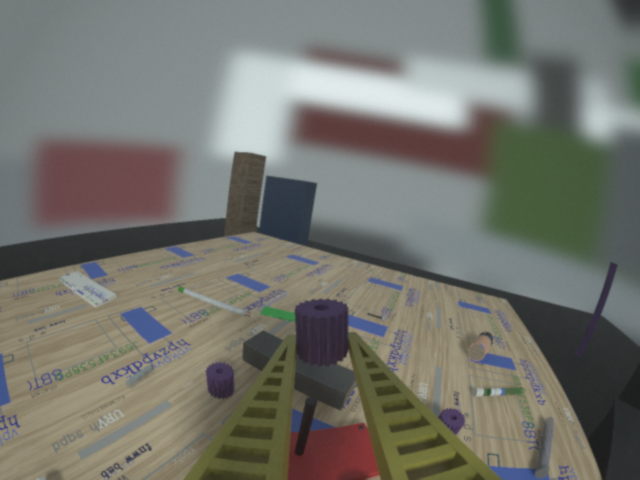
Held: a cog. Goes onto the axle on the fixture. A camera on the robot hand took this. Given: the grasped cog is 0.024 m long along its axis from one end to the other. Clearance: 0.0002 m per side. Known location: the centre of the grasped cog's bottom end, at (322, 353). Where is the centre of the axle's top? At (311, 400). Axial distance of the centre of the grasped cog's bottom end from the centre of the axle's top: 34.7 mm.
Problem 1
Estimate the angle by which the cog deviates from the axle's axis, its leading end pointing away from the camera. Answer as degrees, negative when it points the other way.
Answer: -4

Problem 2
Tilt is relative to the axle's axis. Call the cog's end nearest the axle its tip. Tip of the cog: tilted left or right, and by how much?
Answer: Right by 11°

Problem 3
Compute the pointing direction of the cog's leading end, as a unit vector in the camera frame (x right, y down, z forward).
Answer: [0.02, 0.99, 0.12]

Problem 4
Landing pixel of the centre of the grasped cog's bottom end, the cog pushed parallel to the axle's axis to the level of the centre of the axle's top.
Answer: (311, 400)

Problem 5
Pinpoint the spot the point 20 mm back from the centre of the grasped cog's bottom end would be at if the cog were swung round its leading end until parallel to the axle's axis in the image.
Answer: (330, 317)
